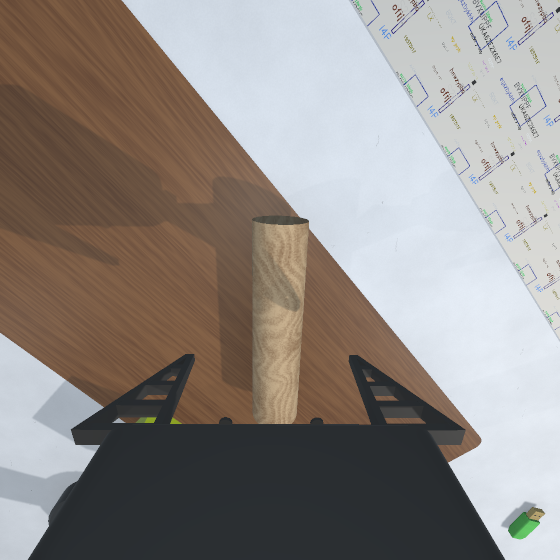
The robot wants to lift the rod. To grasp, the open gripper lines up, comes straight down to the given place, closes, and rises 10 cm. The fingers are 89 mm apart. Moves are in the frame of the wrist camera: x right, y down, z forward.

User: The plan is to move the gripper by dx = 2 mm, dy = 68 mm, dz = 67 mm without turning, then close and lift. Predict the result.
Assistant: The fingers miss it, and close on air.
